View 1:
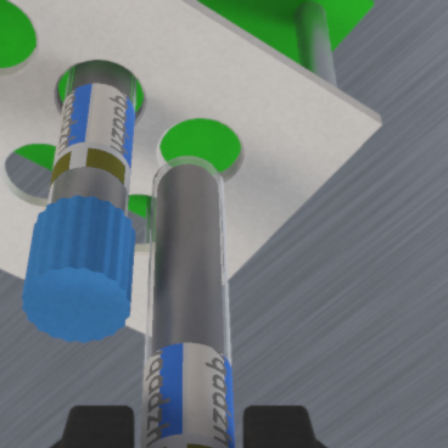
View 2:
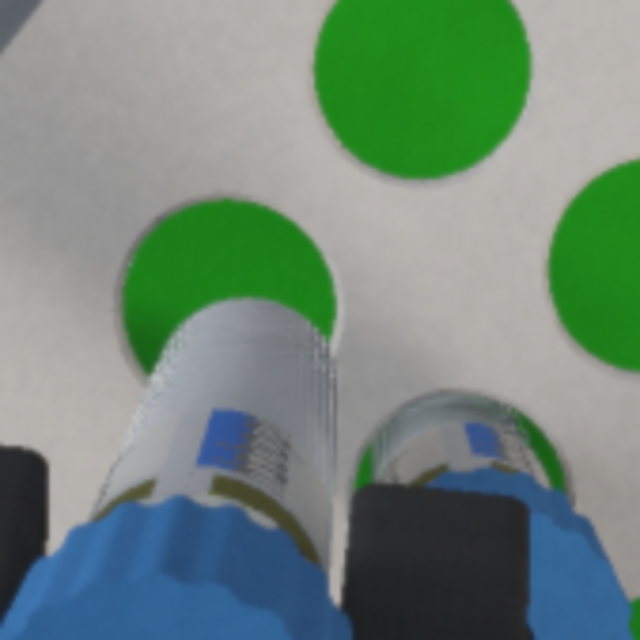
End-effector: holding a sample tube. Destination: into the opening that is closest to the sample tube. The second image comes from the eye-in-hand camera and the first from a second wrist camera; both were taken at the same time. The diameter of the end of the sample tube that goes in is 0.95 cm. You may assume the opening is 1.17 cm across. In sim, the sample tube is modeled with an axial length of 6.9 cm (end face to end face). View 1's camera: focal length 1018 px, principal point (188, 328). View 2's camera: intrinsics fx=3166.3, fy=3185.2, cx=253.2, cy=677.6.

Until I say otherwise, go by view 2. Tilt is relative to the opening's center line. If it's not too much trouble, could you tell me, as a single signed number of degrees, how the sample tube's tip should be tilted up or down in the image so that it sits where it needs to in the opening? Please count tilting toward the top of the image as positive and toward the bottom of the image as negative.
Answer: -2°
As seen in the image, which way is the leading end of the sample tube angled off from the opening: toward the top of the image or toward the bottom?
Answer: top
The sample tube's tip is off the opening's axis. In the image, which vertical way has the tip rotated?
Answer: Up
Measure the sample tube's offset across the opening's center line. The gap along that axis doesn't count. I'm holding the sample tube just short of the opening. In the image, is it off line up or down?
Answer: down
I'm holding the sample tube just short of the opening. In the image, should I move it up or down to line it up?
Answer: up
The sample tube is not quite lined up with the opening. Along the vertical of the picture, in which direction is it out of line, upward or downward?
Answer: Downward
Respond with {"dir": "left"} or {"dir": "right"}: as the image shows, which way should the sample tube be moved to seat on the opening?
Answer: {"dir": "left"}
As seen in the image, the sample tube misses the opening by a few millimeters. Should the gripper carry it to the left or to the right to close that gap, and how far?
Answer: To the left, 1.4 mm
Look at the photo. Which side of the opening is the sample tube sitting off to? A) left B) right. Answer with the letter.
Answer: B
